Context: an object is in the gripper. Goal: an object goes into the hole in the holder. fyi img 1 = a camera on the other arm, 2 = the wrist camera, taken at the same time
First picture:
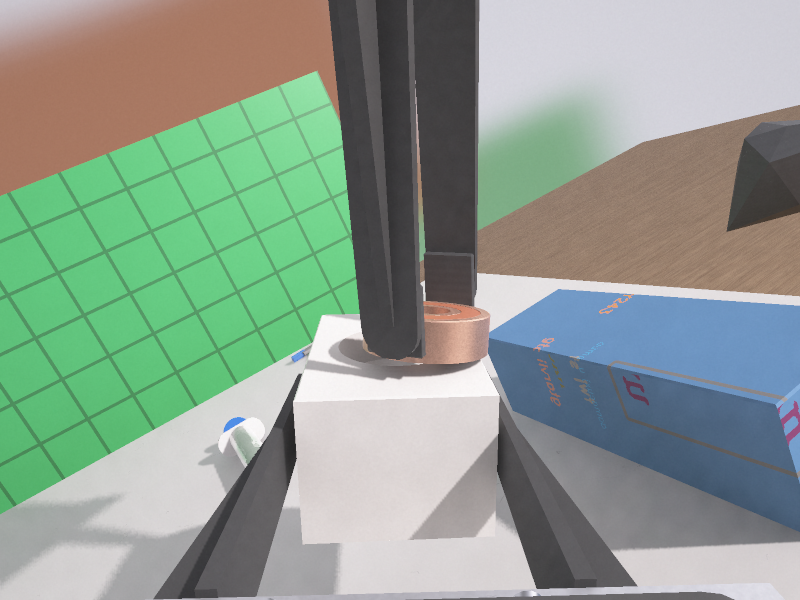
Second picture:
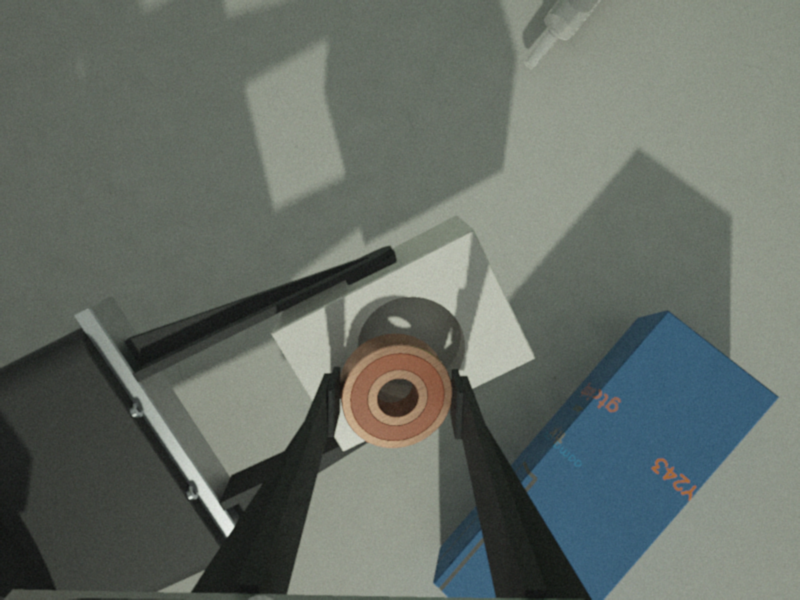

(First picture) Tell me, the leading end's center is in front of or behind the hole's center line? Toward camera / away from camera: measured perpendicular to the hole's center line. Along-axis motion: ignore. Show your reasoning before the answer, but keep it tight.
The first picture: leading end at (424, 348), hole at (398, 344)
The second picture: leading end at (392, 383), hole at (411, 348)
Let g be the gap along the axis, d the offset away from the first picture's camera, and s the offset to the right in the first picture
s ≈ 7.3 mm
In the first picture it looks -1.1 mm out along the axis: 0.95 g + 0.33 d - 0.01 s = -1.1
In the second picture it looks -7.5 mm across the axis (right is positive): 0.97 d + 0.25 s = -7.5
Solving: g = 2.3 mm, d = -9.6 mm
So: In front

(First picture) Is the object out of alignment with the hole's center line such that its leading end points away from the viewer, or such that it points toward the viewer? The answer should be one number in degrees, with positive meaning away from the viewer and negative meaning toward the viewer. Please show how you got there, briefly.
If it were straight, the object would be seen about 71° from end-on
It's seen about 77° from end-on
Its tail end leans 77 - 71 = 6° away from the viewer, so its leading end points toward the viewer
So: -6

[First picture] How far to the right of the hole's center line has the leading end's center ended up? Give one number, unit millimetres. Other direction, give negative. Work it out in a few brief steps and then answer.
Leading end at (424, 348), hole at (398, 344)
Gap along the axis ≈ 2.2 mm
Pushed straight in, it lands at (424, 356)
Its miss has a component of 26.8 px to the right
Scale that way ≈ 3.68 px/mm
Offset = 26.8 / 3.68 = 7.3 mm
So: 7.3

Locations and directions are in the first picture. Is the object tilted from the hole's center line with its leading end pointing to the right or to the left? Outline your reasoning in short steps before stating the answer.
Leading end at (424, 348)
10 mm back along its center line: (426, 310)
If it were straight, that would be at (424, 311)
The difference has a component of 2.2 px to the right
At about 3.86 px/mm, that's 2.2 / 3.86 = 0.6 mm
Its tail end leans asin(0.6 / 10) = 3° that way, so its leading end points to the left
So: Left
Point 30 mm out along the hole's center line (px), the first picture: (396, 237)
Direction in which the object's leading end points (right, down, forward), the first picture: [-0.04, 0.99, 0.14]
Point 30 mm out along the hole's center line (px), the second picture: (418, 389)
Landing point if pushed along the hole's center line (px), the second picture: (392, 381)

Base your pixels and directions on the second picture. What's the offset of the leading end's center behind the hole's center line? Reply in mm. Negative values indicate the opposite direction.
9.9

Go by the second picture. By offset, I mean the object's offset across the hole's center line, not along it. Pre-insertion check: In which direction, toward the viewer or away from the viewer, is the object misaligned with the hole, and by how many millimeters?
Away from the viewer, 9.9 mm

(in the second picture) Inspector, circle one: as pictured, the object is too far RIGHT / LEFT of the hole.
Left

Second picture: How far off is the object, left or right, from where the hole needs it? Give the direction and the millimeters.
6.9 mm left
